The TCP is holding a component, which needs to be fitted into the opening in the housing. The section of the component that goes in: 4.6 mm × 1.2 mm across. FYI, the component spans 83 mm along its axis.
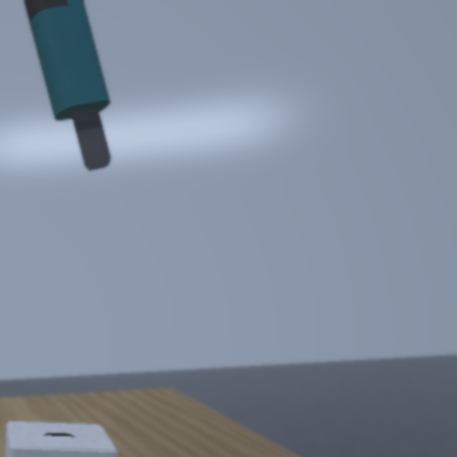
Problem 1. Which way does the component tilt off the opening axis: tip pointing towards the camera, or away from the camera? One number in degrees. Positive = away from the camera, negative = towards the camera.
-8
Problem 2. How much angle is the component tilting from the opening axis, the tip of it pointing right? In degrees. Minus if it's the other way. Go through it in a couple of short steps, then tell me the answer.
Tip at [97, 168]
20 mm back along its center line: [63, 39]
If it were straight, that would be at [107, 21]
The difference has a component of 43.6 px left
At about 7.06 px/mm, that's 43.6 / 7.06 = 6.2 mm
Its tail end leans asin(6.2 / 20) = 18° that way, so its tip points right
So: 18
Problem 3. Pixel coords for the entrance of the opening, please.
[58, 434]
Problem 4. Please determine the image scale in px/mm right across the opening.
6.2
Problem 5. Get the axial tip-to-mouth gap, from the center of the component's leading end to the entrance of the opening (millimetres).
41.9
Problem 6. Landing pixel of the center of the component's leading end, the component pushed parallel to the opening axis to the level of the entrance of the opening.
[79, 435]
